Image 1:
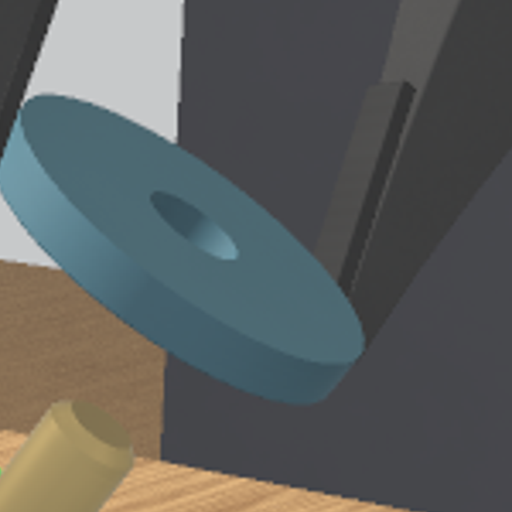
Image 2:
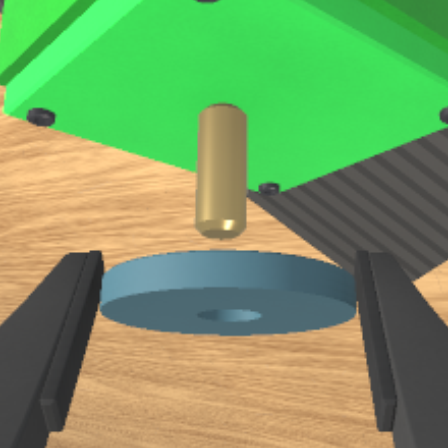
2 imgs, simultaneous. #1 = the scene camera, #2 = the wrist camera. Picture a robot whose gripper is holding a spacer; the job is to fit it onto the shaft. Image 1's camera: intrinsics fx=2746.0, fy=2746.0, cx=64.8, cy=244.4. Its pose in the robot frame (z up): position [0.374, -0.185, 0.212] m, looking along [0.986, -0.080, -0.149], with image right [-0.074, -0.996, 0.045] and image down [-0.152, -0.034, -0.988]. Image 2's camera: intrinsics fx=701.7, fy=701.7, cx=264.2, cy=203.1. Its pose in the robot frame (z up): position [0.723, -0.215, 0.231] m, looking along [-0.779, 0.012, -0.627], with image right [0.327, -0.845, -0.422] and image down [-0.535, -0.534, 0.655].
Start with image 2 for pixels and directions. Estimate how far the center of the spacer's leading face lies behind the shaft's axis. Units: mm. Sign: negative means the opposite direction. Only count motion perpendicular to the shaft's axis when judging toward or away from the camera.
-12.4

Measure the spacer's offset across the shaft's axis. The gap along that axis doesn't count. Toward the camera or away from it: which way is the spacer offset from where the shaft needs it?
Toward

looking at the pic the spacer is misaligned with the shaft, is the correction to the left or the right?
to the left
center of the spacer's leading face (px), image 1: (163, 267)
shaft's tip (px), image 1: (101, 424)
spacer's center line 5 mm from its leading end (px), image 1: (193, 226)
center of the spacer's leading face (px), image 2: (229, 283)
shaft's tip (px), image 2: (220, 234)
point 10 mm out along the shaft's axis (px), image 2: (219, 289)
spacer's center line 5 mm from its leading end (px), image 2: (229, 314)
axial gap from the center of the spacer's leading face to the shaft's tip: 11.8 mm
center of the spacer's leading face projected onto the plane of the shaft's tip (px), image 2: (231, 212)
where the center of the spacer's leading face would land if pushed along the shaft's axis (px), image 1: (92, 361)
